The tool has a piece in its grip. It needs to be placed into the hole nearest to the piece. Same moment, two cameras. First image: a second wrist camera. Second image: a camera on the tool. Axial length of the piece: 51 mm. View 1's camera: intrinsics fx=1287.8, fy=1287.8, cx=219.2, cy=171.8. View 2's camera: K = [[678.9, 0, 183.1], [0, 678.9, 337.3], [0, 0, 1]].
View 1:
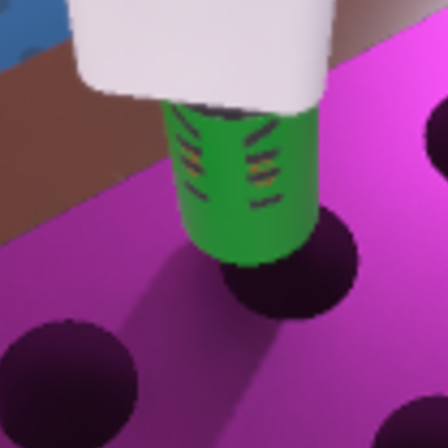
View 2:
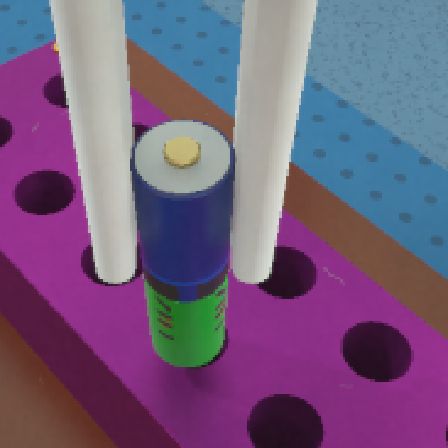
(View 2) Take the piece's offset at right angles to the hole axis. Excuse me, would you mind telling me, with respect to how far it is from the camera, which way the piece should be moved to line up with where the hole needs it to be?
Farther from the camera
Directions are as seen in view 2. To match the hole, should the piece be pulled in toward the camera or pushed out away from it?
Pushed out
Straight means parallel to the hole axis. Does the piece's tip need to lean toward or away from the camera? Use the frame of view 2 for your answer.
It needs to lean toward the camera.
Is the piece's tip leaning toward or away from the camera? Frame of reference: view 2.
It's leaning away from the camera.
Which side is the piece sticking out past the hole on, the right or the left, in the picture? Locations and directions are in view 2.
left
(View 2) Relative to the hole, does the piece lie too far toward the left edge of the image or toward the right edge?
It lies too far toward the left edge.
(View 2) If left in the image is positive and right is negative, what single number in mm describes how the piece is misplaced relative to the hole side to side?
+1.1 mm
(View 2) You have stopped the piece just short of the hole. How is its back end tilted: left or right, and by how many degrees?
Left, 2°
